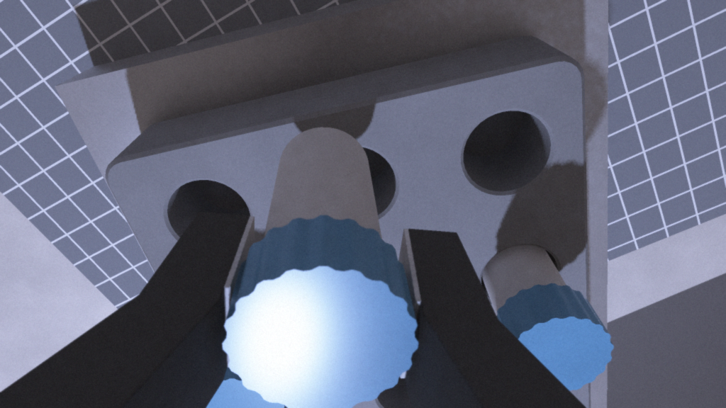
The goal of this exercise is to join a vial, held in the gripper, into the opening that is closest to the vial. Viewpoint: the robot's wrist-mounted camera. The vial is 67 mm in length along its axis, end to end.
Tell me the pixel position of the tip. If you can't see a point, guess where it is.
(324, 168)
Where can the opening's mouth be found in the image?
(353, 187)
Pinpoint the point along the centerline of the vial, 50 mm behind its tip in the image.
(322, 279)
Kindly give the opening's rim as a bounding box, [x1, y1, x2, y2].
[311, 147, 396, 223]
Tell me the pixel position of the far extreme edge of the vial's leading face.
(322, 203)
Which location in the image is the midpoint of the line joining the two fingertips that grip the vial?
(326, 259)
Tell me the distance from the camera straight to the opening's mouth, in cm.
15.7 cm
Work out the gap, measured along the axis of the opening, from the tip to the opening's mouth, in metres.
0.0150 m
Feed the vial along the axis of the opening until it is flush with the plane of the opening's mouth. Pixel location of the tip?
(326, 147)
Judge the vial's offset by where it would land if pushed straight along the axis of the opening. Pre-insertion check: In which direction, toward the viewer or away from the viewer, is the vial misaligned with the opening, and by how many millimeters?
Toward the viewer, 12.7 mm
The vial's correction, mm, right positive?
8.9 mm
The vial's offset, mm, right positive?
-8.9 mm
